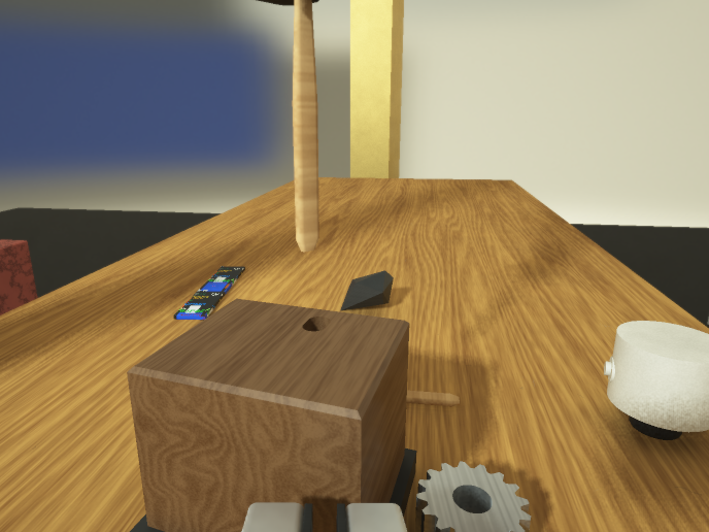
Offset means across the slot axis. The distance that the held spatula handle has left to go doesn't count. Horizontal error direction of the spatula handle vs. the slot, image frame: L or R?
L
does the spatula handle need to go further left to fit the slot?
no
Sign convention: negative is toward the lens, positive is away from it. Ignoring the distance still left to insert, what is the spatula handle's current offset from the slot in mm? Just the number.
-6.4
